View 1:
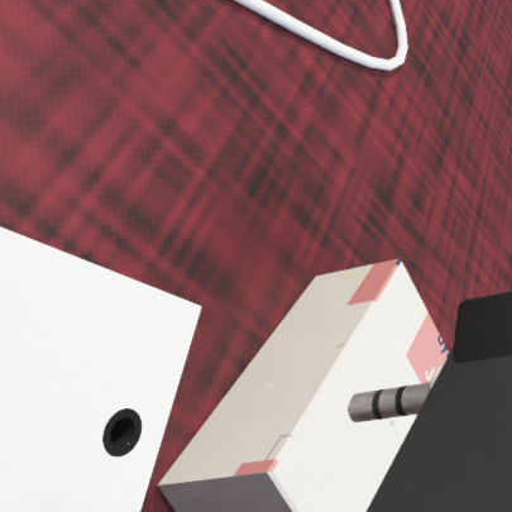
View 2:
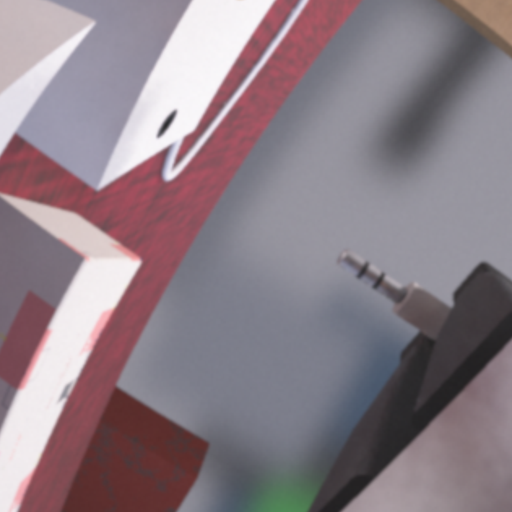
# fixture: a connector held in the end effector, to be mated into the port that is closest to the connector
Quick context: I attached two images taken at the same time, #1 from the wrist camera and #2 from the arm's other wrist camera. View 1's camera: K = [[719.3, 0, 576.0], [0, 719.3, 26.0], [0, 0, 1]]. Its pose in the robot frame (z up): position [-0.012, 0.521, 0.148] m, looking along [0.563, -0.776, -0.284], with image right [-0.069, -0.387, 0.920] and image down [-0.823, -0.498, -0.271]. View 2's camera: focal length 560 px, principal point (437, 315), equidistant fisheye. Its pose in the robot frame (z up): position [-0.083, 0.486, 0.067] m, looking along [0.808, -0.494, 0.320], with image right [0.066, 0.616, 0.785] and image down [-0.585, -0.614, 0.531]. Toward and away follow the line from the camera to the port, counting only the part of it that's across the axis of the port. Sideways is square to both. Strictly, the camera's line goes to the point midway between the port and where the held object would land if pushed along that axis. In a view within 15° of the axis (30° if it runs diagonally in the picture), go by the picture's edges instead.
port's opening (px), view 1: (122, 432)
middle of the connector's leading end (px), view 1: (353, 408)
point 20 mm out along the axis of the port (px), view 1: (228, 416)
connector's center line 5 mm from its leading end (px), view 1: (385, 403)
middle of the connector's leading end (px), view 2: (340, 255)
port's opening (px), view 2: (166, 123)
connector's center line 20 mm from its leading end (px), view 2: (428, 314)
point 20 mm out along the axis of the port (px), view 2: (256, 184)
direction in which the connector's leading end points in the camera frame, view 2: [-0.79, -0.53, -0.32]
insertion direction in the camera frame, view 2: [-0.79, -0.53, -0.32]
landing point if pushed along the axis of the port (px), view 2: (160, 133)
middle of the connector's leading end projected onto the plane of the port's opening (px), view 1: (132, 440)

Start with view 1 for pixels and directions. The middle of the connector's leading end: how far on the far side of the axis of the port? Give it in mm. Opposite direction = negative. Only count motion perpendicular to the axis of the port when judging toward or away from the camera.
1.7

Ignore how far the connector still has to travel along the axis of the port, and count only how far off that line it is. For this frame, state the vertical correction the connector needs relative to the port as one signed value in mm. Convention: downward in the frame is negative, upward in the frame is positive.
+1.2 mm

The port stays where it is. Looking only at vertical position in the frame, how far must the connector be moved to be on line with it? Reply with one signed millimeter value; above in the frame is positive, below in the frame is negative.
+1.2 mm
